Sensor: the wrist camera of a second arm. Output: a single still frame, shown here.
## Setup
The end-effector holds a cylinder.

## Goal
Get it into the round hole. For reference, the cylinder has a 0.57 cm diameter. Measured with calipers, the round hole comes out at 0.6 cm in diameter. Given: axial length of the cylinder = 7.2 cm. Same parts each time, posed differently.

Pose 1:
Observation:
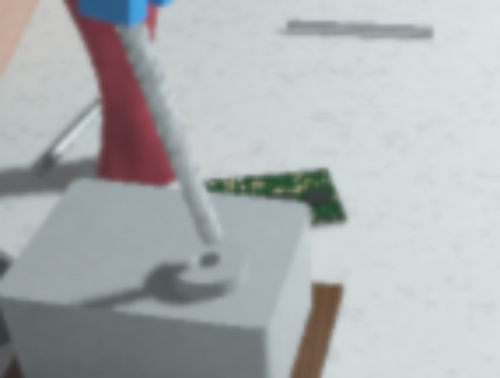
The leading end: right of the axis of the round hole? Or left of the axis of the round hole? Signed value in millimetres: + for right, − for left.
2.2
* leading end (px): (213, 243)
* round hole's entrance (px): (207, 259)

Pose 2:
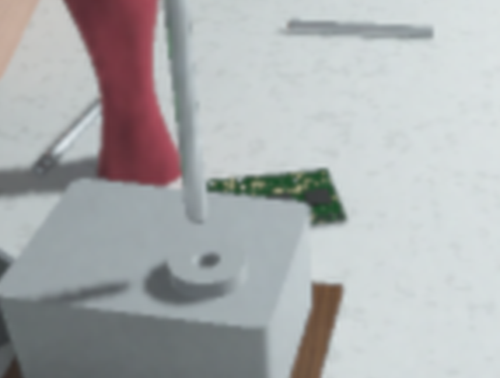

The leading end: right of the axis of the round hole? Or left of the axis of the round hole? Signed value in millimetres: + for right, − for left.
-1.2

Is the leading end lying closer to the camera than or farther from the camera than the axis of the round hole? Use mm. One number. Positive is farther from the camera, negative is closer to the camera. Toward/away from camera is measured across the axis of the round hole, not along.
3.4
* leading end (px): (198, 222)
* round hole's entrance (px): (207, 259)

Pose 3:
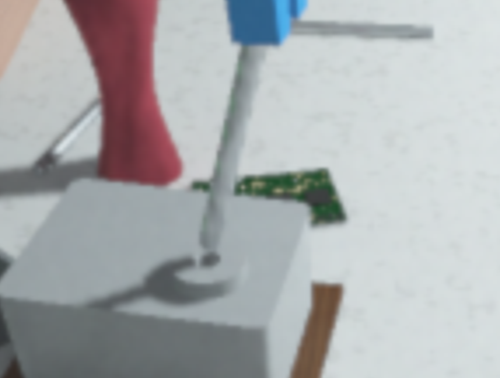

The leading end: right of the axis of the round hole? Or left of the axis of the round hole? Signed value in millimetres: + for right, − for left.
0.6

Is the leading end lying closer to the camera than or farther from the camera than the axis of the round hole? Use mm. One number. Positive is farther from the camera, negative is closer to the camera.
1.3
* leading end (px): (207, 247)
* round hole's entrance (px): (207, 259)

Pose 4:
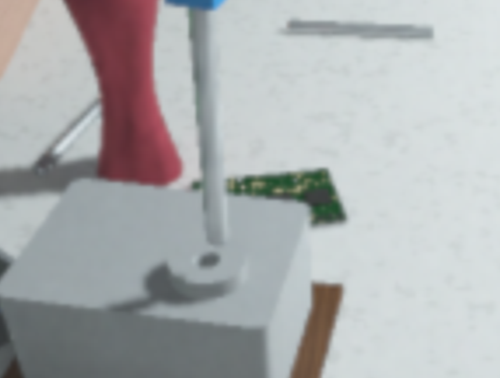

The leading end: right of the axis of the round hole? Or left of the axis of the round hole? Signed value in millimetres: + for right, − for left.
3.1

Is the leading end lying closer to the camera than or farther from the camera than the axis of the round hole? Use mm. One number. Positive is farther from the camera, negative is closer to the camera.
-4.3
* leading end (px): (217, 244)
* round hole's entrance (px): (207, 259)

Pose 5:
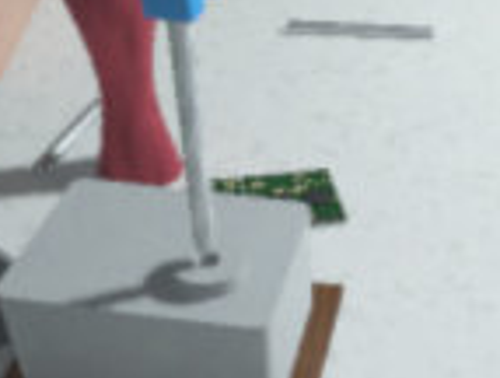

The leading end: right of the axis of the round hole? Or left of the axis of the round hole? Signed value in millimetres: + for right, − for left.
0.0

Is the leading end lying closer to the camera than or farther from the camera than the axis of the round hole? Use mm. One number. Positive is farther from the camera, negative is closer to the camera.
0.0
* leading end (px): (206, 252)
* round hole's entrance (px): (207, 259)
